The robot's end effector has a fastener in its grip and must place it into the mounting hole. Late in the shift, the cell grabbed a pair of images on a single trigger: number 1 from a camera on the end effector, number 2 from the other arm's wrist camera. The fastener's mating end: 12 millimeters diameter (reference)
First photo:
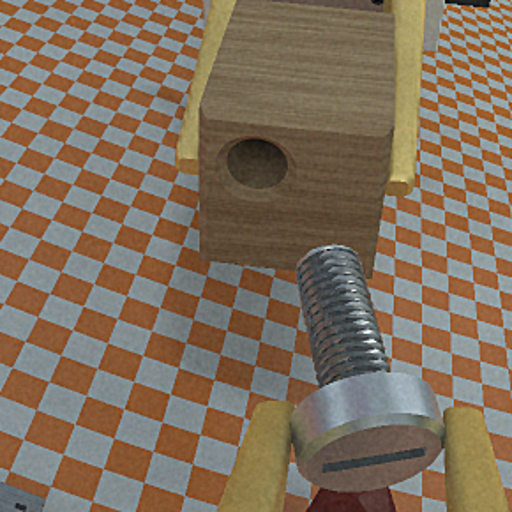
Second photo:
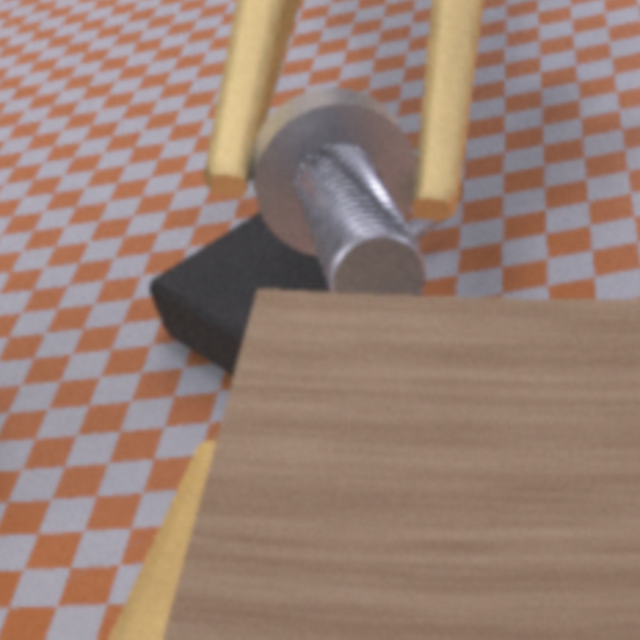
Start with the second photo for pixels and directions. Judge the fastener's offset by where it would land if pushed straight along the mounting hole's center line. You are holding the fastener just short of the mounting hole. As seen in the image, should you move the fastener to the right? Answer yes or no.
Yes

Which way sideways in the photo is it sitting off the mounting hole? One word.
left

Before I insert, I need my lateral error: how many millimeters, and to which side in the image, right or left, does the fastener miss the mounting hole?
15.9 mm, left

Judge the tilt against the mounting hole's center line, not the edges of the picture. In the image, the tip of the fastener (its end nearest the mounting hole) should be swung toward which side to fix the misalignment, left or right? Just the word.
left

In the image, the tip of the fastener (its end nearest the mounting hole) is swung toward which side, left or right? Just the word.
right

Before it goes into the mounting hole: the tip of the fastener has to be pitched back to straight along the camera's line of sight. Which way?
Away from the lens

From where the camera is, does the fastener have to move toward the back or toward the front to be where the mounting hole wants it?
front

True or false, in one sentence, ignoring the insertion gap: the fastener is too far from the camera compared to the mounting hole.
True, it is too far from the camera.
